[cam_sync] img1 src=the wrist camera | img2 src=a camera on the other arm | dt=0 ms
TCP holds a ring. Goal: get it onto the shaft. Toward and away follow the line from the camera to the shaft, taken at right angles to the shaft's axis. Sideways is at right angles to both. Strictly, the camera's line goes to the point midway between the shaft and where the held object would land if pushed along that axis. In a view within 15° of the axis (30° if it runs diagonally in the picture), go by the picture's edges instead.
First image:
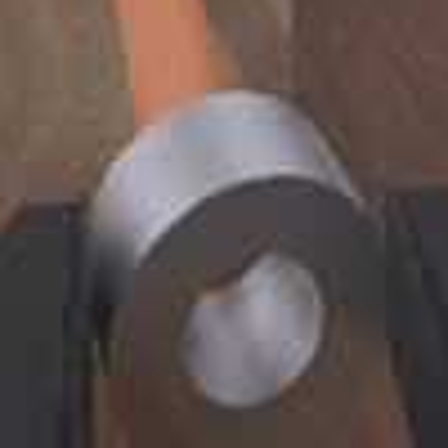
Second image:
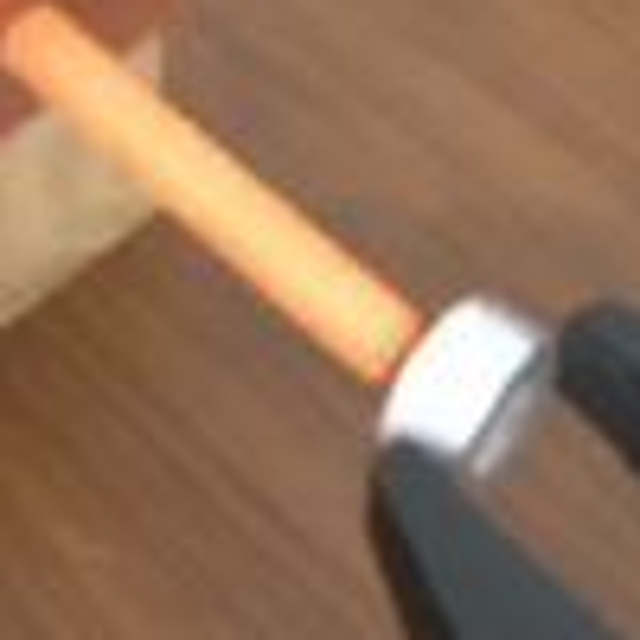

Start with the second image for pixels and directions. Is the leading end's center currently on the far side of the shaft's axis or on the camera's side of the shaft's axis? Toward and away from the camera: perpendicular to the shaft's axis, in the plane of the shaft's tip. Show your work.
The second image: leading end at (432, 383), shaft at (402, 357)
The first image: leading end at (214, 227), shaft at (197, 173)
Let g be the gap along the axis, d the offset away from the second image's camera, and s the offset downward in the second image
s ≈ 0.0 mm
In the second image it looks 3.7 mm out along the axis: 0.94 g + 0.34 d = 3.7
In the first image it looks 3.2 mm out along the axis: 0.65 g + 0.73 d + 0.22 s = 3.2
Solving: g = 3.5 mm, d = 1.3 mm
Answer: far side
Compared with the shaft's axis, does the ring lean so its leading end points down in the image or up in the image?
down
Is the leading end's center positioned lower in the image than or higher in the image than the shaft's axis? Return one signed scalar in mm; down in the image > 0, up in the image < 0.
0.0
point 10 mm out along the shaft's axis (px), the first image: (225, 297)
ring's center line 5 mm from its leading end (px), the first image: (238, 288)
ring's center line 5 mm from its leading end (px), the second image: (475, 412)
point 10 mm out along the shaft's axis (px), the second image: (480, 425)
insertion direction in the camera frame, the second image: [-0.69, -0.51, 0.50]
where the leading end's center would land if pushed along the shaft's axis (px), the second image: (405, 361)
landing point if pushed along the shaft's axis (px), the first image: (205, 188)
